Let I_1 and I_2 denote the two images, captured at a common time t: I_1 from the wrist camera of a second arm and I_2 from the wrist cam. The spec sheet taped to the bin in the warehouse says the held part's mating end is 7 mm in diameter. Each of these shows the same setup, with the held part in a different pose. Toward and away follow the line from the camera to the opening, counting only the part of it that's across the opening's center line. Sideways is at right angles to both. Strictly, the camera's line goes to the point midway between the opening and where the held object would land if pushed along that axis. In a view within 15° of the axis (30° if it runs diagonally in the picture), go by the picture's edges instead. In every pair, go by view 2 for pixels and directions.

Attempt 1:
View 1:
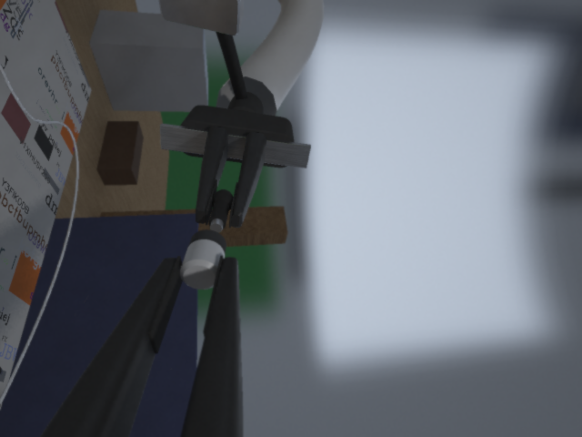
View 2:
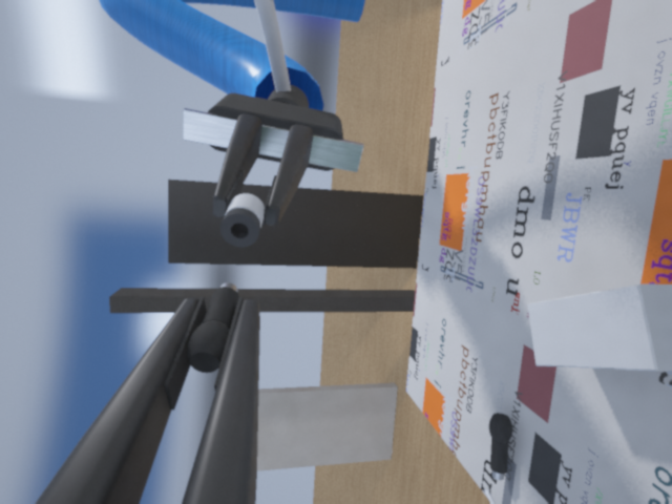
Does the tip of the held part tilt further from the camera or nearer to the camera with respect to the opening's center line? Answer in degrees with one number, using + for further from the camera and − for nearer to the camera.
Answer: 0
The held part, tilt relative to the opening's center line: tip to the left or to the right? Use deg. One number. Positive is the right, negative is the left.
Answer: 0
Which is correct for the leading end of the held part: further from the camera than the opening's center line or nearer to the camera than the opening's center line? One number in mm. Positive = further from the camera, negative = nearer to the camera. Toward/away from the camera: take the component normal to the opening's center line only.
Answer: 10.1
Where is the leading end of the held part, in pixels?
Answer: x=229, y=289
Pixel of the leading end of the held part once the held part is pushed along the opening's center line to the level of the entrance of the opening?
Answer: x=241, y=251
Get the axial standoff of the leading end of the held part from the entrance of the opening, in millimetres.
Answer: 29.5 mm

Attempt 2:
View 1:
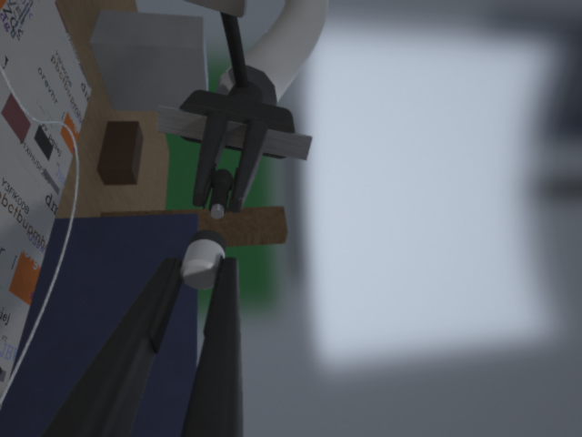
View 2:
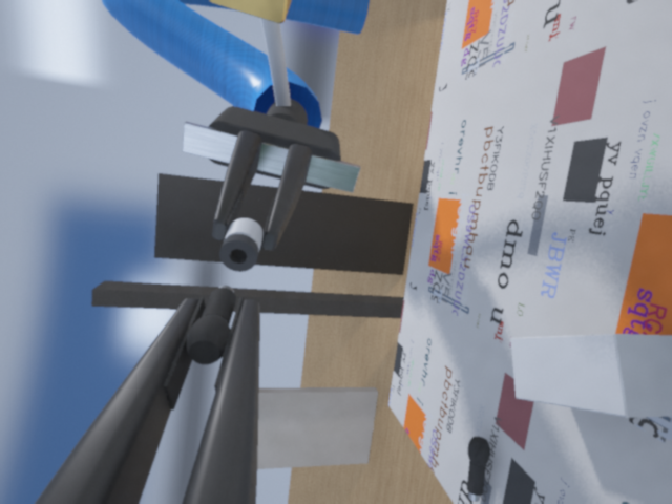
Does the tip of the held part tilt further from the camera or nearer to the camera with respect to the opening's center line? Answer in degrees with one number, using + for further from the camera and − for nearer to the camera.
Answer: 9
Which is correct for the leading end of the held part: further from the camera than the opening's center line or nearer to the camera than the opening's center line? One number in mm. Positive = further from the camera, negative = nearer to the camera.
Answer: 0.0
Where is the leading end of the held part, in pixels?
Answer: x=225, y=292
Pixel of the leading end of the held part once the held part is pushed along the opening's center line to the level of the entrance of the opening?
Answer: x=237, y=256
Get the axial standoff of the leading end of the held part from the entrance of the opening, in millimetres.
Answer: 27.4 mm

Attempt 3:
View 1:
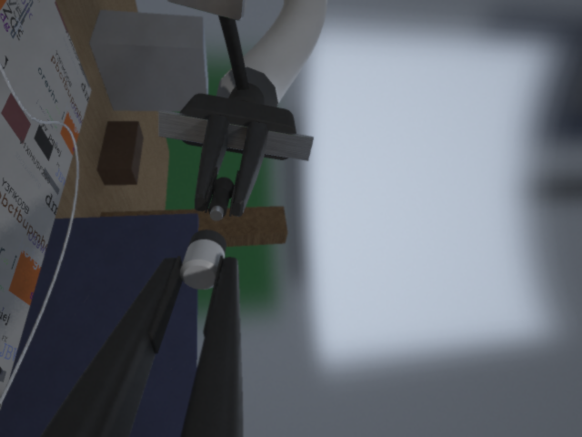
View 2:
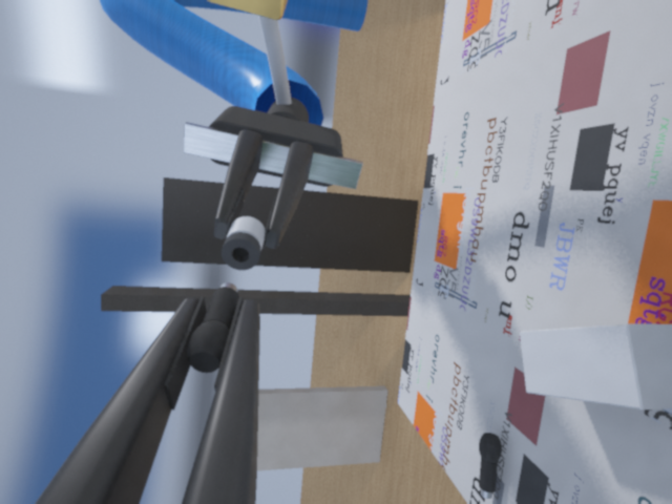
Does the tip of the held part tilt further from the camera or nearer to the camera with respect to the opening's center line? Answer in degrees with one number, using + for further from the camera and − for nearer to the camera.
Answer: 0
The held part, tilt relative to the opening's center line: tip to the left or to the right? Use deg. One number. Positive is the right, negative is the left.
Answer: 0
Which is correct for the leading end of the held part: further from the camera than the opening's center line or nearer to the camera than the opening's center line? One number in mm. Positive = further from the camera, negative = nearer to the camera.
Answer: 0.0
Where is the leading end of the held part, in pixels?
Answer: x=229, y=289
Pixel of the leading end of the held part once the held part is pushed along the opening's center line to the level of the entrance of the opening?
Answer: x=240, y=254
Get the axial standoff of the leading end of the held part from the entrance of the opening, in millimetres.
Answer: 26.1 mm
